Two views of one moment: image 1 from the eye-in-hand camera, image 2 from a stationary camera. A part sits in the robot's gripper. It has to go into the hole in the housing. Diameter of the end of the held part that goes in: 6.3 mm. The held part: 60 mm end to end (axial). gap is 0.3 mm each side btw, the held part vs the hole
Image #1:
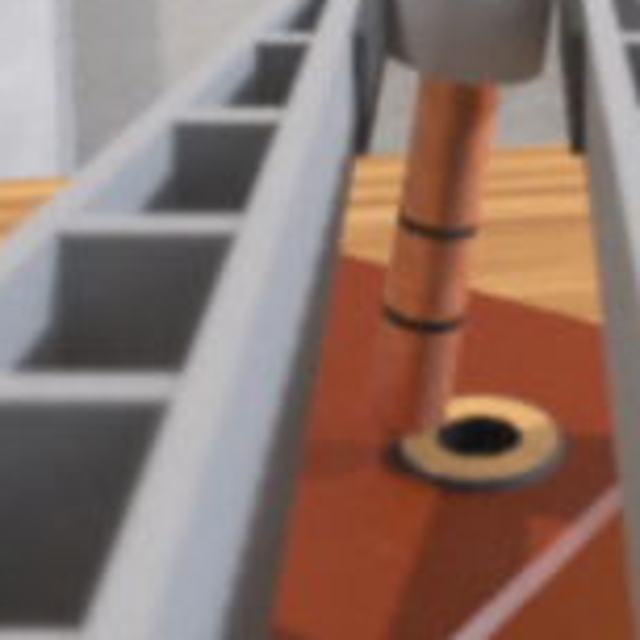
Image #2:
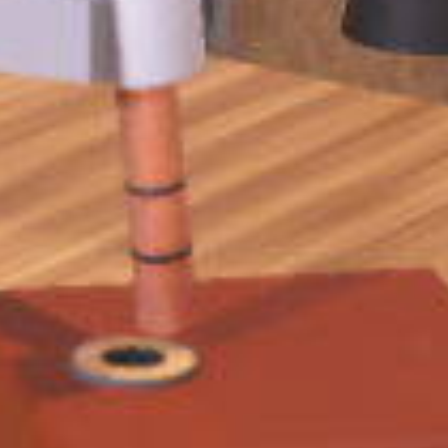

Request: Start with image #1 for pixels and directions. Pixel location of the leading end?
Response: (405, 422)
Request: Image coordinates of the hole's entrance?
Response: (479, 436)
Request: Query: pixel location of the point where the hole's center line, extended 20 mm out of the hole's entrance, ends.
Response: (478, 193)
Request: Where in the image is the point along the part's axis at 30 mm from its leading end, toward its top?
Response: (463, 57)
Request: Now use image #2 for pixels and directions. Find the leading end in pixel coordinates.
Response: (168, 329)
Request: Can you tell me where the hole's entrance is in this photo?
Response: (133, 358)
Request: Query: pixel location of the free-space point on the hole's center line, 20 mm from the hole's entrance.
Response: (139, 173)
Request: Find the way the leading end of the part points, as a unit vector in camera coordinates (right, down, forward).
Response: [0.07, 0.92, 0.39]
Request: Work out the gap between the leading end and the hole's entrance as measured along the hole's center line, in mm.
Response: 1.6 mm
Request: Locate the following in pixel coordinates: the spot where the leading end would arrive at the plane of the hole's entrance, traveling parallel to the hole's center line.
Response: (168, 343)
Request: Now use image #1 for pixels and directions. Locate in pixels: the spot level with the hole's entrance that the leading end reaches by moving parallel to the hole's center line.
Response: (405, 441)
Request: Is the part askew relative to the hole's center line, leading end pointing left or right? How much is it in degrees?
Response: left, 9°
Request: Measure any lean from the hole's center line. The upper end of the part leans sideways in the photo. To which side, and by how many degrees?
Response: Right, 9°
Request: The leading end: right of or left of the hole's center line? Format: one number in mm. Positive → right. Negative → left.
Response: -5.8
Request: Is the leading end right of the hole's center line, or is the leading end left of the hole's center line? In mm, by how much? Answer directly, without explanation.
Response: left, 5.8 mm
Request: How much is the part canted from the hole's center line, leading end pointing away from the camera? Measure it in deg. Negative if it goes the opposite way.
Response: 1
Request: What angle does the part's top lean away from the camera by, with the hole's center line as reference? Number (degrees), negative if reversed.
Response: -1
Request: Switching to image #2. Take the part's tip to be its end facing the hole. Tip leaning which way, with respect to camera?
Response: Away from the camera.
